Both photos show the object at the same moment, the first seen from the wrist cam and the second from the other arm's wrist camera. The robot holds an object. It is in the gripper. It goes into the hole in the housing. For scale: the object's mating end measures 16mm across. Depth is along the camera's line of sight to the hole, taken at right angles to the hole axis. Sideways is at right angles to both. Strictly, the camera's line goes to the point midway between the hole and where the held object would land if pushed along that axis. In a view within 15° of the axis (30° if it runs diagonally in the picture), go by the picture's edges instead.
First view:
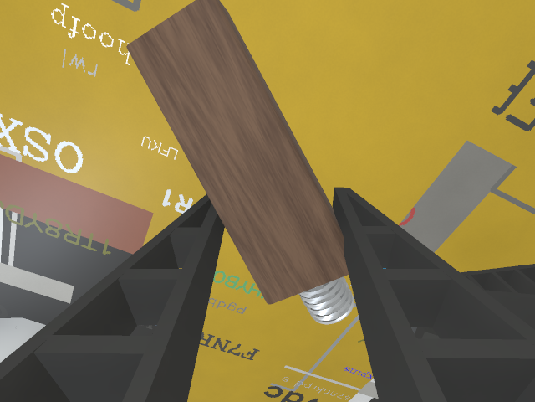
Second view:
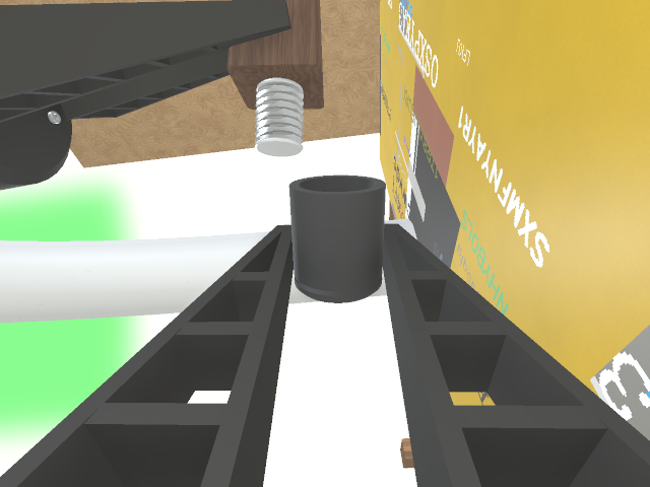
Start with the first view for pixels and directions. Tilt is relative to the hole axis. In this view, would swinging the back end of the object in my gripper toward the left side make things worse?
Yes
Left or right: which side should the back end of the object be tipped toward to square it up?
Right
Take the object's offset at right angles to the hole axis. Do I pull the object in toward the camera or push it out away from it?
Push it out away from the camera, 33.0 mm.
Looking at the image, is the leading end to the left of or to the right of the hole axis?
Left
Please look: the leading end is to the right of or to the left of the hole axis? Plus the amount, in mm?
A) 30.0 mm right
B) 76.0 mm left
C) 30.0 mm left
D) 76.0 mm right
C
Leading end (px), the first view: (332, 306)
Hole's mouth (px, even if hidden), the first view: (427, 280)
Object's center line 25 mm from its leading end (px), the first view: (301, 248)
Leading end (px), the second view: (279, 149)
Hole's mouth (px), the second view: (337, 183)
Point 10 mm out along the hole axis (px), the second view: (336, 137)
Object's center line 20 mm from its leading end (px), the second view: (280, 90)
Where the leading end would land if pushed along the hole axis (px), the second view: (279, 160)
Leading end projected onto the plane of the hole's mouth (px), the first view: (332, 314)
